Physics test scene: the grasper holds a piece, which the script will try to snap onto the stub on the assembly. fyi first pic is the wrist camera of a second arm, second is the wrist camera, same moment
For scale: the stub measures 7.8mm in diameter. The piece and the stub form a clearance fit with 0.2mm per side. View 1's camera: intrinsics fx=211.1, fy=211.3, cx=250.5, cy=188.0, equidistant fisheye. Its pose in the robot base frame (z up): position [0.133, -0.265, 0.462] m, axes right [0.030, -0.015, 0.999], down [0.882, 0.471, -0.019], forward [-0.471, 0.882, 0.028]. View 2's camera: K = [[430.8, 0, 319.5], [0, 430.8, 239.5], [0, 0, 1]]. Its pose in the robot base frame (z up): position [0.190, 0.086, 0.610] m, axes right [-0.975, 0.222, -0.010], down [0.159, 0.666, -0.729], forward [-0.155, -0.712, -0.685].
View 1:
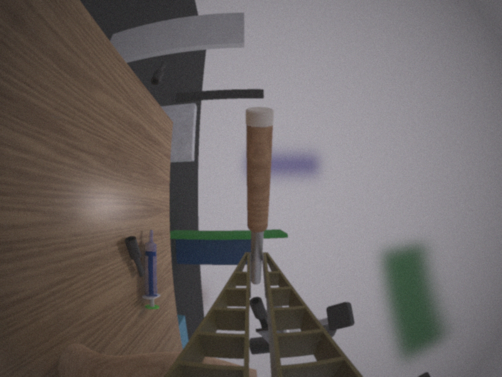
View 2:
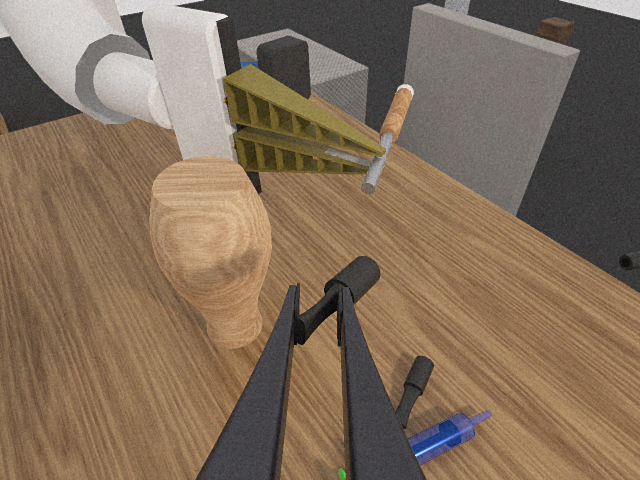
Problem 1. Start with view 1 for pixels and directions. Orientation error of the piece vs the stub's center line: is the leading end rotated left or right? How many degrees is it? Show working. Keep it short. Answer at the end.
Leading end at [255, 301]
30 mm back along its center line: [262, 318]
If it were straight, that would be at [255, 312]
The difference has a component of 7.2 px right
At about 0.88 px/mm, that's 7.2 / 0.88 = 8.2 mm
Its rear end leans asin(8.2 / 30) = 16° that way, so its leading end points left
=> Left, 16°
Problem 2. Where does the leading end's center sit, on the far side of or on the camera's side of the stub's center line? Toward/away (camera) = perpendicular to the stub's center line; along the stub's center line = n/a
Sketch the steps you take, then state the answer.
View 1: leading end at [255, 301], stub at [255, 280]
View 2: leading end at [366, 270], stub at [367, 188]
Let g be the gap along the axis, d the offset away from view 1's camera, and s the offset to the right in view 1
s ≈ 0.2 mm
In view 1 it looks 22.3 mm out along the axis: 0.55 g - 0.84 d = 22.3
In view 2 it looks 12.3 mm across the axis (right is positive): 0.95 d - 0.3 s = 12.3
Solving: g = 60.4 mm, d = 13.0 mm
=> Far side
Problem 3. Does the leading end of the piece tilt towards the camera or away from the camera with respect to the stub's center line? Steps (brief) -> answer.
Leading end at [255, 301]
30 mm back along its center line: [262, 318]
If it were straight, that would be at [255, 312]
The difference has a component of 5.9 px towards the camera
At about 0.76 px/mm, that's 5.9 / 0.76 = 7.8 mm
Its rear end leans asin(7.8 / 30) = 15° that way, so its leading end points away from the camera
=> Away
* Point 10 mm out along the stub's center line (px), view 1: [255, 287]
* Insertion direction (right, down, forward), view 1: [0.00, -0.85, -0.53]
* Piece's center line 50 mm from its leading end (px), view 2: [300, 329]
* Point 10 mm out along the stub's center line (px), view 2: [363, 199]
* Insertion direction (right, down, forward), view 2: [0.30, -0.66, 0.69]
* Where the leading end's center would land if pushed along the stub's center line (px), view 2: [391, 191]
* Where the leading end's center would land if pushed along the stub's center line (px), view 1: [256, 267]
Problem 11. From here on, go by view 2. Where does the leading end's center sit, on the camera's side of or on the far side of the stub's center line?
Camera's side
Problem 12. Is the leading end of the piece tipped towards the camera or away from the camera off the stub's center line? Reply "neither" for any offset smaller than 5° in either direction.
Away
